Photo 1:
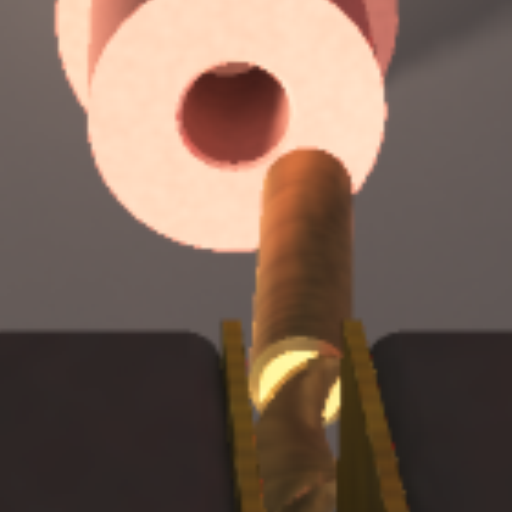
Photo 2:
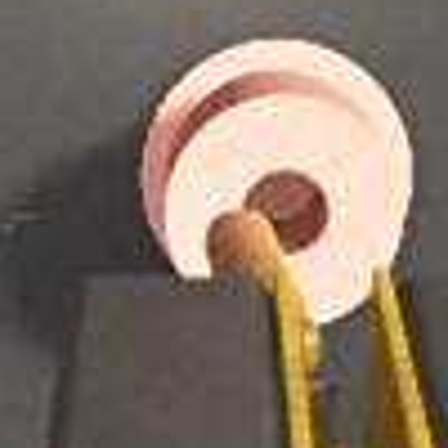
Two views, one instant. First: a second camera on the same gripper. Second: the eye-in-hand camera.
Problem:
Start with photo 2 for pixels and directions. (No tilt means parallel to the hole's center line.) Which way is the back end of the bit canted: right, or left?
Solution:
It's canted right.
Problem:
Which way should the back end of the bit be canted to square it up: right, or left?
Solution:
It should be canted left.
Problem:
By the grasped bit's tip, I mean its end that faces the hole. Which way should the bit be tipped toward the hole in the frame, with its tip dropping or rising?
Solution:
dropping
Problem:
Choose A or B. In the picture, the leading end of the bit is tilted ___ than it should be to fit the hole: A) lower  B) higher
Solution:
B
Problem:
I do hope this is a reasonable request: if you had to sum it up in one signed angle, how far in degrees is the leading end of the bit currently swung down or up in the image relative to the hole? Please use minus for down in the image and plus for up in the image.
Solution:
+2°
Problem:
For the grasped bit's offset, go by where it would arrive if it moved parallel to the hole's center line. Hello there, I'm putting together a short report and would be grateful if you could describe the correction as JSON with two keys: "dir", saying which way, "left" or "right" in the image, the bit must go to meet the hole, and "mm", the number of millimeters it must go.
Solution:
{"dir": "right", "mm": 3}
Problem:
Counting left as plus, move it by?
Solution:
-3 mm
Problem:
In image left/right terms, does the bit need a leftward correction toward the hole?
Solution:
No
